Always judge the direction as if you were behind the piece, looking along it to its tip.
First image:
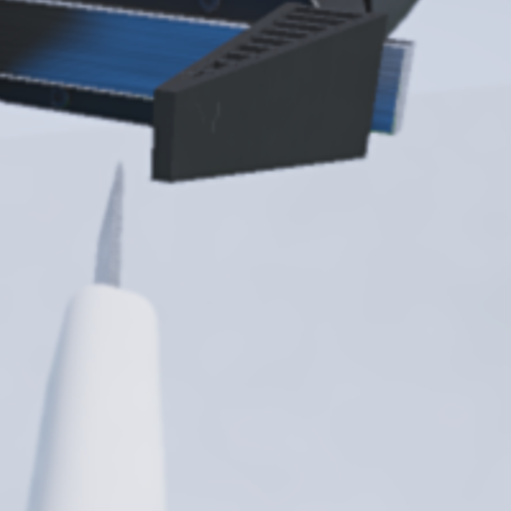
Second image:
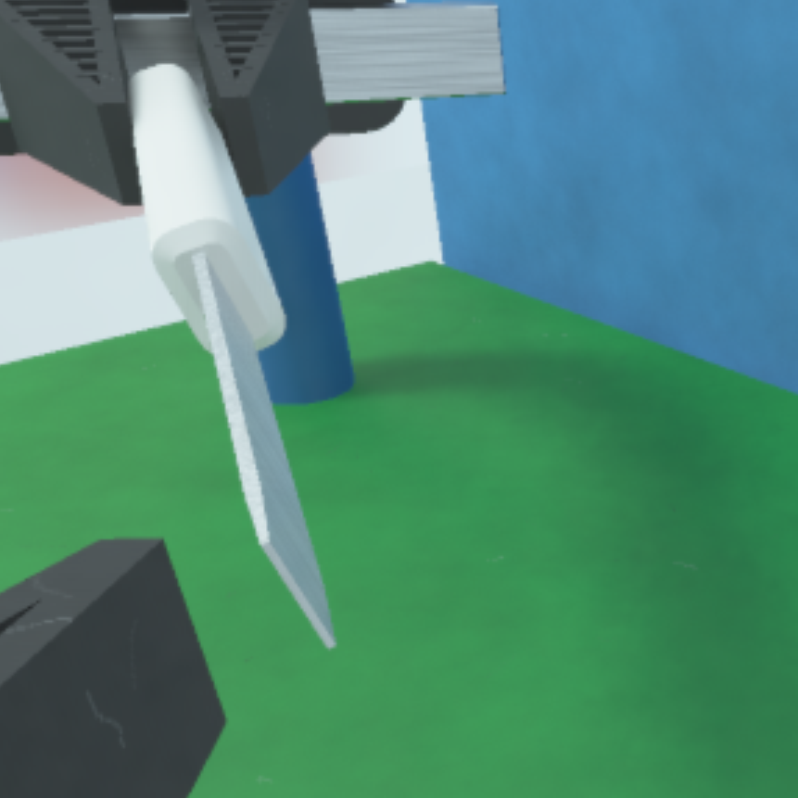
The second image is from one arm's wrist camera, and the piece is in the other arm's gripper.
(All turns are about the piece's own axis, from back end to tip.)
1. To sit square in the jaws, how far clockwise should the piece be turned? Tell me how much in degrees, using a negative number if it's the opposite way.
-16

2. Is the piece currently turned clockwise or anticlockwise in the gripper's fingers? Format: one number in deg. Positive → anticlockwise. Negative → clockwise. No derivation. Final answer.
-16

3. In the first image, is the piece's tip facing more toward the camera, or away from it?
away
